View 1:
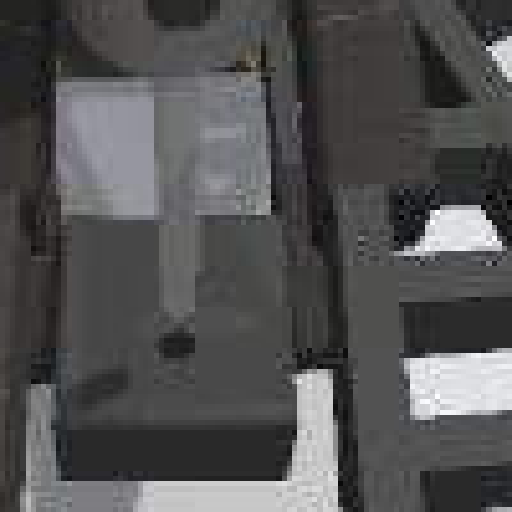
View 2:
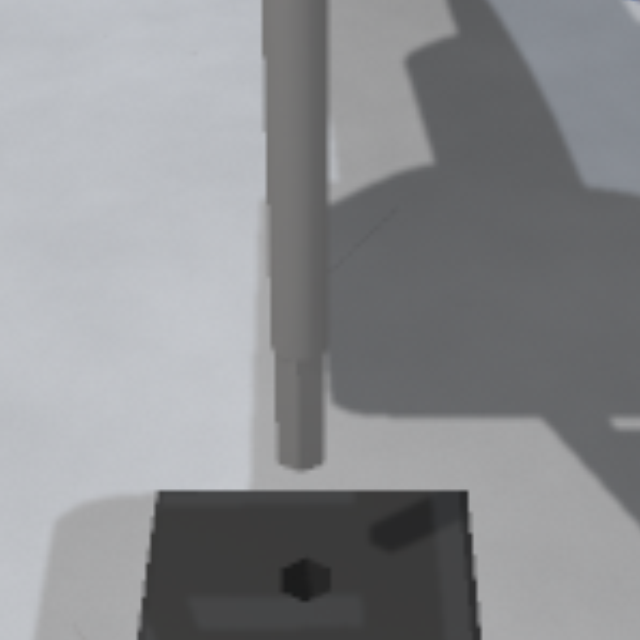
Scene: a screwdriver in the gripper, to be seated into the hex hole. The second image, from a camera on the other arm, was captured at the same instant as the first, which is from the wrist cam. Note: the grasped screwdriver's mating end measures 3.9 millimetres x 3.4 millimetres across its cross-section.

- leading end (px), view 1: (178,303)
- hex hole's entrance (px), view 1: (177,345)
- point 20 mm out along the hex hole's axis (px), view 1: (179,250)
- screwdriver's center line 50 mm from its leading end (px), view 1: (175,42)
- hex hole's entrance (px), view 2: (305,579)
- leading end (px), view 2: (301,458)
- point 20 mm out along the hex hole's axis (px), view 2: (298,401)
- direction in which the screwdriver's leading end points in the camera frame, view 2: [0.02, 0.75, 0.67]
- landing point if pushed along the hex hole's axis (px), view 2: (305,561)
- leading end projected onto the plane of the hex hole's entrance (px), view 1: (177,359)
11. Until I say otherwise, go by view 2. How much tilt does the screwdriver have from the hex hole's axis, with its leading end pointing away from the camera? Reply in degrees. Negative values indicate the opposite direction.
-8
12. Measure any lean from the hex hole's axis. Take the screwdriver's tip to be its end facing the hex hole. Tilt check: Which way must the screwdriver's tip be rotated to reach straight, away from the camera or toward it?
The tip must be rotated 8° away from the camera.
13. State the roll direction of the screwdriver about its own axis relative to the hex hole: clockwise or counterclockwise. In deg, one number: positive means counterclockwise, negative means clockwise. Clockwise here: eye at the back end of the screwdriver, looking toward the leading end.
-4
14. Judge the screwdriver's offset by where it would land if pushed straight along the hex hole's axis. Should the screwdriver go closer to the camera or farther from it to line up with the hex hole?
Closer
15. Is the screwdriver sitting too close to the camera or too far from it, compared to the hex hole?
Too far
